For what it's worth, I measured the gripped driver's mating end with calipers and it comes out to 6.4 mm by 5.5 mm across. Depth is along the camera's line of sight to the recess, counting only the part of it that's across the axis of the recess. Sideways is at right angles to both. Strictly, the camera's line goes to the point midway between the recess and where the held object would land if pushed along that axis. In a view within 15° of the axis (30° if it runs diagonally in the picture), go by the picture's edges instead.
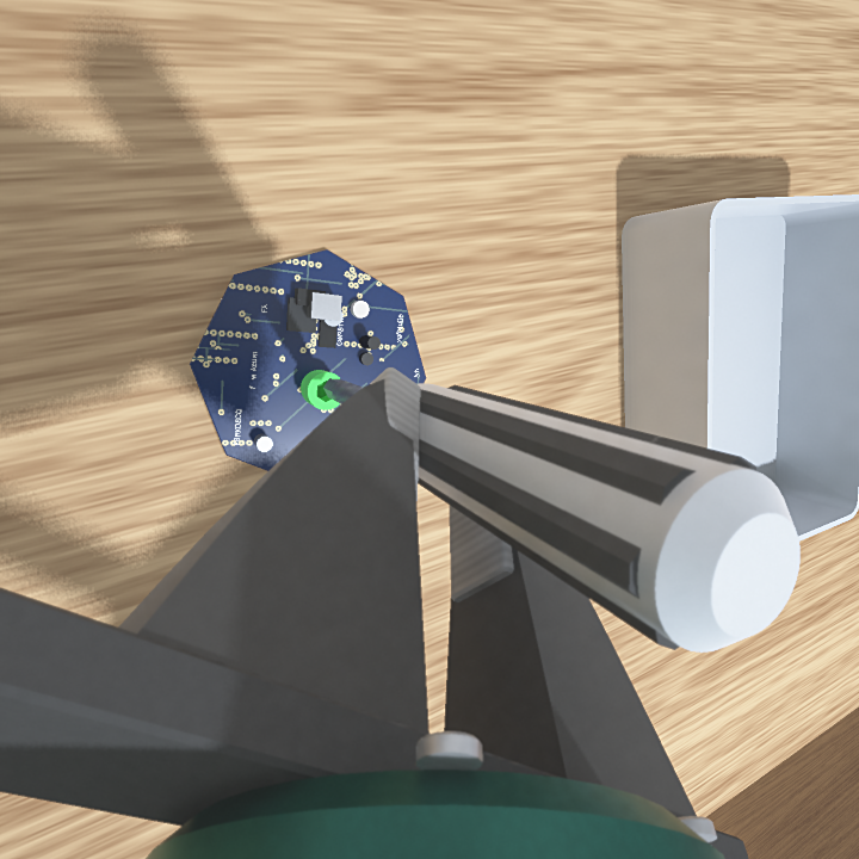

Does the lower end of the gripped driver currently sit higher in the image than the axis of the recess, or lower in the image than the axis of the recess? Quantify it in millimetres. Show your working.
Tip at (333, 387), recess at (326, 391)
Gap along the axis ≈ 8.9 mm
Pushed straight in, it lands at (325, 384)
Its miss has a component of 5.7 px up in the image
Scale that way ≈ 3.28 px/mm
Offset = 5.7 / 3.28 = 1.7 mm
Final answer: 1.7 mm higher
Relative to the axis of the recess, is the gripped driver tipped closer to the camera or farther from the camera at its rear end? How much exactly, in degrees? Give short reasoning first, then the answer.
If it were straight, the gripped driver would be seen about 18° from end-on
It's seen about 17° from end-on
Its rear end leans 18 - 17 = 1° closer to the camera, so its tip points farther from the camera
Final answer: 1 deg closer
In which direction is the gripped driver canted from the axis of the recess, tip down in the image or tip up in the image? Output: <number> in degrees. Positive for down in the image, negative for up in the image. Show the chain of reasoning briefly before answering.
Tip at (333, 387)
50 mm back along its center line: (396, 415)
If it were straight, that would be at (400, 414)
The difference has a component of 2.6 px down in the image
At about 4.67 px/mm, that's 2.6 / 4.67 = 0.6 mm
Its rear end leans asin(0.6 / 50) = 1° that way, so its tip points up in the image
Final answer: -1
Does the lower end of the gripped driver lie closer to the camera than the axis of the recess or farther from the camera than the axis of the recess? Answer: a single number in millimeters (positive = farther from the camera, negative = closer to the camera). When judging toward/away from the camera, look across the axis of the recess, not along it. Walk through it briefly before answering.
Tip at (333, 387), recess at (326, 391)
Gap along the axis ≈ 8.9 mm
Pushed straight in, it lands at (325, 384)
Its miss has a component of 4.0 px closer to the camera
Scale that way ≈ 3.19 px/mm
Offset = 4.0 / 3.19 = 1.3 mm
Final answer: -1.3
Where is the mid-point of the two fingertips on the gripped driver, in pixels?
(435, 430)
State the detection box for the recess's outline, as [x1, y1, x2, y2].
[316, 380, 336, 401]
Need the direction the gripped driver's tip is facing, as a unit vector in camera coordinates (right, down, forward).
[-0.42, -0.16, 0.89]
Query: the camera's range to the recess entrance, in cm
18.0 cm
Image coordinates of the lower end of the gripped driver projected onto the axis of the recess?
(335, 395)
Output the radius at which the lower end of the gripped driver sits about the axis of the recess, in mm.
2.1
